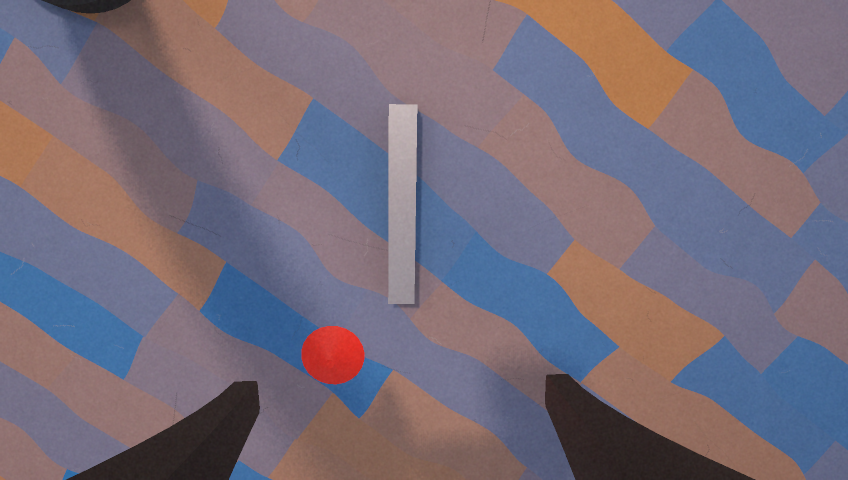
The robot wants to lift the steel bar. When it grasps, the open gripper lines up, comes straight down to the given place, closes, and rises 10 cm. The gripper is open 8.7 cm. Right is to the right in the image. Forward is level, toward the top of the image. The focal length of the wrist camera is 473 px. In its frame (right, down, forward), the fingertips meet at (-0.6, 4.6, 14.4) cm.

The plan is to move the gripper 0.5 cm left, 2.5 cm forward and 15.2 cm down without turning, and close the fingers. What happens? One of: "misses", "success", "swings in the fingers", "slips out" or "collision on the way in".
misses

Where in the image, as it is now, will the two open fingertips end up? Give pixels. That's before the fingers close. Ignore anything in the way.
(327, 225) and (471, 222)

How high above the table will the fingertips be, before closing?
2.0 cm

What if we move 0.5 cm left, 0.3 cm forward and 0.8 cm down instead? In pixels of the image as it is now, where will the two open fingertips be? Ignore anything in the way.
(250, 372) and (523, 366)

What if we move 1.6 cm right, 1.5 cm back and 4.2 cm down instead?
(335, 374) and (553, 369)

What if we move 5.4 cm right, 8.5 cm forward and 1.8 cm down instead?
(435, 108) and (718, 105)

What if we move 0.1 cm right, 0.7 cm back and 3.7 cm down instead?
(293, 362) and (520, 357)

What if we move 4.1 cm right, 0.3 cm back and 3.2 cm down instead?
(399, 355) and (631, 350)

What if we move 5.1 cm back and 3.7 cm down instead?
(297, 461) and (513, 455)

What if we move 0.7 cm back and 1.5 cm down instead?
(274, 390) and (531, 384)

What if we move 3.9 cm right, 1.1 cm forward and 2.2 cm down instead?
(391, 332) and (640, 327)
